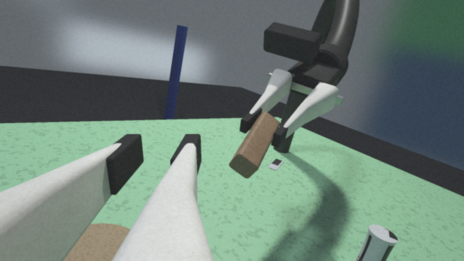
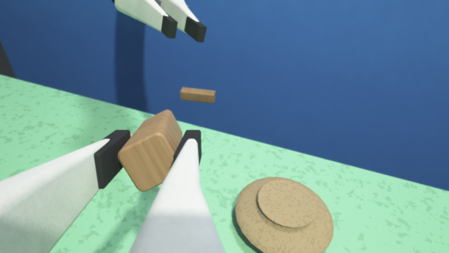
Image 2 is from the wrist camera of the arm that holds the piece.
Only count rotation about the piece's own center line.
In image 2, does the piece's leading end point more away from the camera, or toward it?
Away
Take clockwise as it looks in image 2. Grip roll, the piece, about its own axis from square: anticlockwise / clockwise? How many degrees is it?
Anticlockwise, 25 degrees
